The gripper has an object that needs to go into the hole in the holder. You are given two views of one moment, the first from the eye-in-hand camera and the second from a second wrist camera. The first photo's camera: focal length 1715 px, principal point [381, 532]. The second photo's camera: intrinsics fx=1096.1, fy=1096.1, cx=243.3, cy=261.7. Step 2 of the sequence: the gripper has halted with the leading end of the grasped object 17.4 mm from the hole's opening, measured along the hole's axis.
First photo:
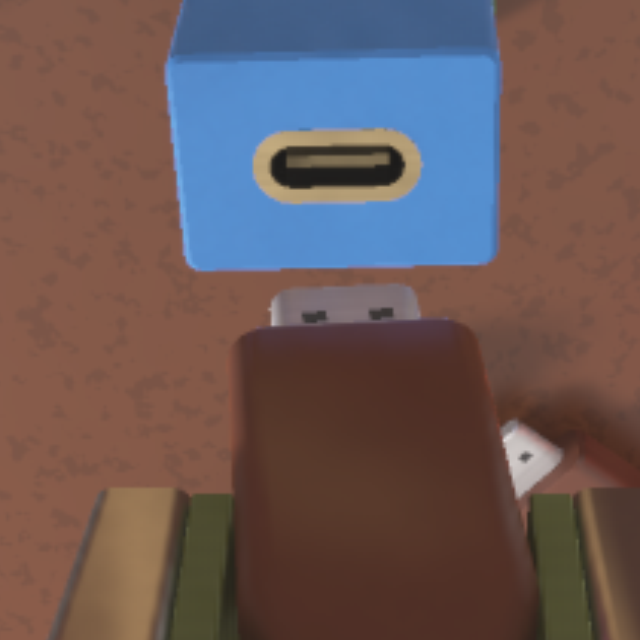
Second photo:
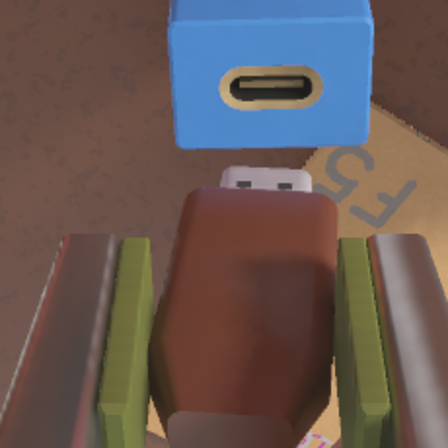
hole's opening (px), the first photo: [337, 166]
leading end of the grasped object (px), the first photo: [343, 303]
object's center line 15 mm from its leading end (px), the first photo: [366, 462]
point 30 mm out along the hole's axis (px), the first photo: [325, 426]
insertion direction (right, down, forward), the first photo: [0.00, -0.61, 0.79]
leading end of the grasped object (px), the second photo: [266, 178]
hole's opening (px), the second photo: [271, 87]
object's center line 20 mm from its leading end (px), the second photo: [247, 312]
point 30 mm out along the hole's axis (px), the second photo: [278, 261]
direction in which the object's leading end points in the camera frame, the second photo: [0.09, -0.58, 0.81]
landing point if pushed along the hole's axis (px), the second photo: [264, 87]
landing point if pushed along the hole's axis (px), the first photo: [348, 167]

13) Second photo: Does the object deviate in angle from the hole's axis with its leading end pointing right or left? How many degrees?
right, 5 degrees

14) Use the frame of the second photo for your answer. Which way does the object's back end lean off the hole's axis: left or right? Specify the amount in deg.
left, 5 degrees

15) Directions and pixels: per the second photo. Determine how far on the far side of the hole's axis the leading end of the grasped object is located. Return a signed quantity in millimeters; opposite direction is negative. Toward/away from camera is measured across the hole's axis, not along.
-0.1

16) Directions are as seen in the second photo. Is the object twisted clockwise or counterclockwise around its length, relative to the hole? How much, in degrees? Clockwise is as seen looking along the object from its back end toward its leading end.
clockwise, 1 degree

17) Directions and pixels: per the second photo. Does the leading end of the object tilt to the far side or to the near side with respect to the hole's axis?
far side

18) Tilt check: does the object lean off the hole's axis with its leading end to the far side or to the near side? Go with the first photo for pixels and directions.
near side

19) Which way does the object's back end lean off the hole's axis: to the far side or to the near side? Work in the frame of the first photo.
far side
